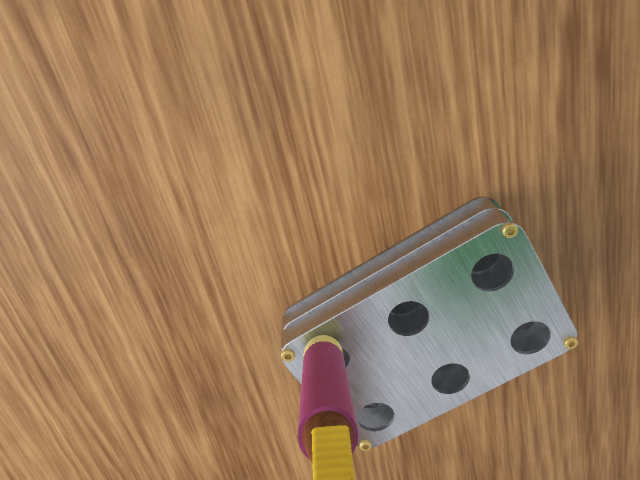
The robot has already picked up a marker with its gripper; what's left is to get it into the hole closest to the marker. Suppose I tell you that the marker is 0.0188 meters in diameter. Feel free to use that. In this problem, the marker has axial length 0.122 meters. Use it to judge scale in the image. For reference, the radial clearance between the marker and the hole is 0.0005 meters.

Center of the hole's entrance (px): (330, 361)
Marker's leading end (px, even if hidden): (323, 353)
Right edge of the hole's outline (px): (350, 360)
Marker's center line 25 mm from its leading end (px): (324, 370)
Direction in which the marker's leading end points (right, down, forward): [-0.02, -0.06, 1.00]
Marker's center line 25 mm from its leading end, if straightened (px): (325, 389)
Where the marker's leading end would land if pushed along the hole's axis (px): (322, 349)
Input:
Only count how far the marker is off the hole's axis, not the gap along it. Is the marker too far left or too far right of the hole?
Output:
left
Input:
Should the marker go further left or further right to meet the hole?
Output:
right
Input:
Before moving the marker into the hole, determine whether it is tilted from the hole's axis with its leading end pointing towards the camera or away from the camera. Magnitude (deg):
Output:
22° away
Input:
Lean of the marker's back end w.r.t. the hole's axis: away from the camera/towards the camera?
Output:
Towards
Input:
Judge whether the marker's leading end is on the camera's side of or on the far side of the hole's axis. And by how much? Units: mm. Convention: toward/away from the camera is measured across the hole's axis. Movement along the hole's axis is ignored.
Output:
7.7 mm to the camera's side
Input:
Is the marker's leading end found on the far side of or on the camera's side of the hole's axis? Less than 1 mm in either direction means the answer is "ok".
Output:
Camera's side
